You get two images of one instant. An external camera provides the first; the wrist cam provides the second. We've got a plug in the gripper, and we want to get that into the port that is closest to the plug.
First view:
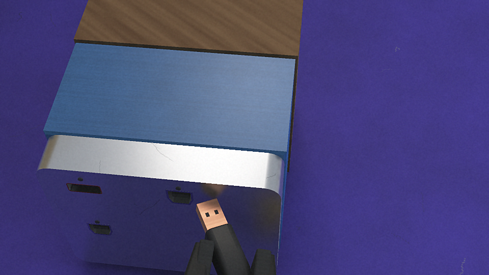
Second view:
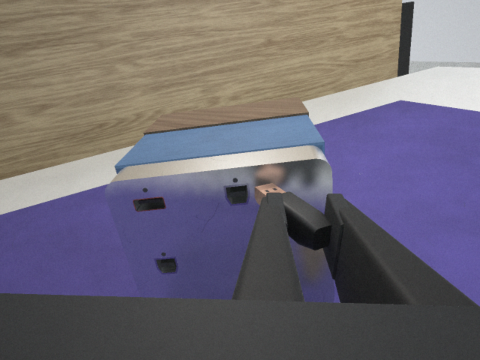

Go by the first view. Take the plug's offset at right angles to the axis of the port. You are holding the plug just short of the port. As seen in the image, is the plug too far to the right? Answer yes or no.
Yes
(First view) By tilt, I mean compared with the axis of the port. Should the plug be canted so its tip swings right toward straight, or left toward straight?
Right
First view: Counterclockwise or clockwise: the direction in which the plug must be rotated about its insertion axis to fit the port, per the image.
counterclockwise
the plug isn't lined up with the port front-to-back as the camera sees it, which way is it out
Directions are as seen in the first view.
forward, toward the camera
